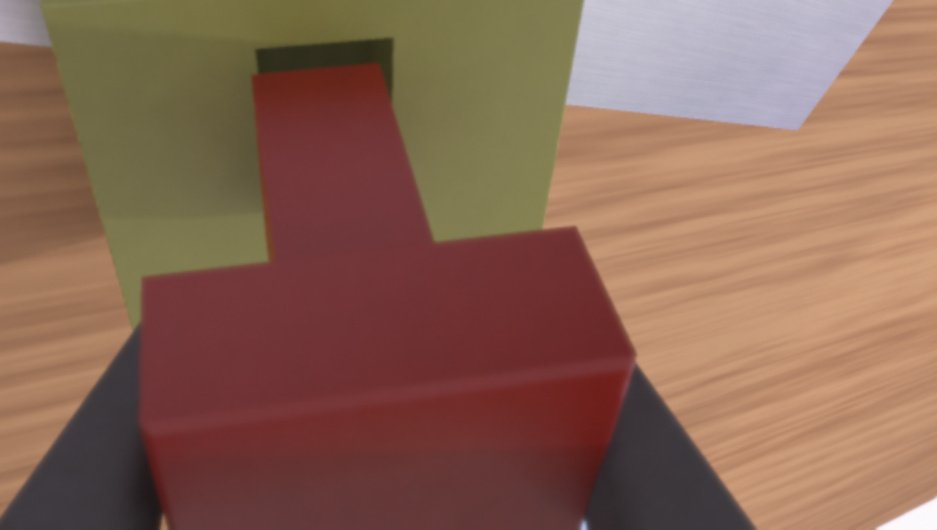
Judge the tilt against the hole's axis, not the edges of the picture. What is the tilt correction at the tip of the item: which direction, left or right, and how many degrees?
Right, 1.8°

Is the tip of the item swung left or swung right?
It's swung left.

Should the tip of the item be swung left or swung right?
It should be swung right.

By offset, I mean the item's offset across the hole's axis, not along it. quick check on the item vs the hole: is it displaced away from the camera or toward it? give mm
away from the camera, 1.1 mm

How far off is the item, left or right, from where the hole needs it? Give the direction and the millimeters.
2.4 mm left
